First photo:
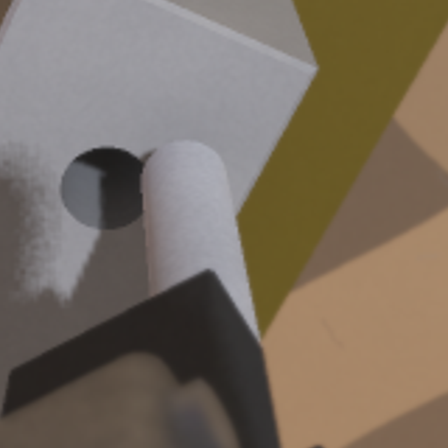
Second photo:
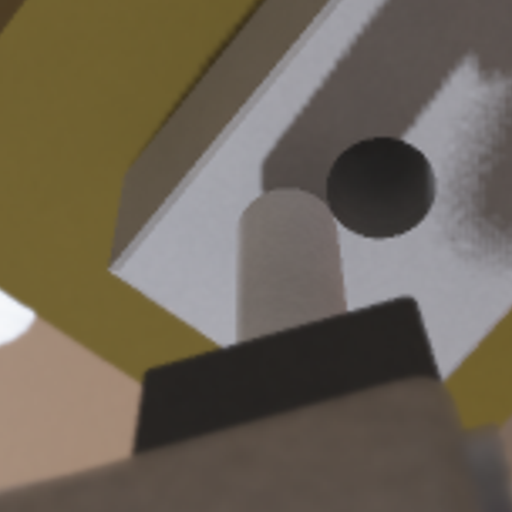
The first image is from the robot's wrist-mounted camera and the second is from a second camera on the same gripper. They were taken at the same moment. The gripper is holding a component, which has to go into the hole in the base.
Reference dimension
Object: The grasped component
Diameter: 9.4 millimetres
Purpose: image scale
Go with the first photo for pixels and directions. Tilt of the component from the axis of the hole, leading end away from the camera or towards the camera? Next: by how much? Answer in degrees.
0.0°
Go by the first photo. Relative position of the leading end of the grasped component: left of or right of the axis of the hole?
right
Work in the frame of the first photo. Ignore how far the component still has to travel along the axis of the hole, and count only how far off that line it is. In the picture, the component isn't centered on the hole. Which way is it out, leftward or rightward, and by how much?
Rightward, 9 mm
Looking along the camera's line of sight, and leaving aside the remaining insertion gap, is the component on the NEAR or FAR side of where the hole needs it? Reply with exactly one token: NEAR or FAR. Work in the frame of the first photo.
NEAR
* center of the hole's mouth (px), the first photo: (106, 188)
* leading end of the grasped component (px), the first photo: (184, 179)
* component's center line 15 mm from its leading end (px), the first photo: (193, 244)
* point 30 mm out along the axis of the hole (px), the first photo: (110, 325)
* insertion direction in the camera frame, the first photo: [-0.06, -0.42, 0.90]
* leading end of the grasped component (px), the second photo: (286, 235)
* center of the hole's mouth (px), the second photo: (381, 188)
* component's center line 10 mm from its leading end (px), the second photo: (289, 281)
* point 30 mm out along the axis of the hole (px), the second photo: (408, 331)
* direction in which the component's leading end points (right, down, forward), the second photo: [-0.04, -0.37, 0.93]
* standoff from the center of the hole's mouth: 6 mm
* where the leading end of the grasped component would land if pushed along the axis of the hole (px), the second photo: (285, 209)
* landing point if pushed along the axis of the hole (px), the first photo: (180, 156)
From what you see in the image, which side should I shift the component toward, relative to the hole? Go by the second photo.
The right
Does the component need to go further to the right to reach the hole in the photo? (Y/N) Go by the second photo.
Y
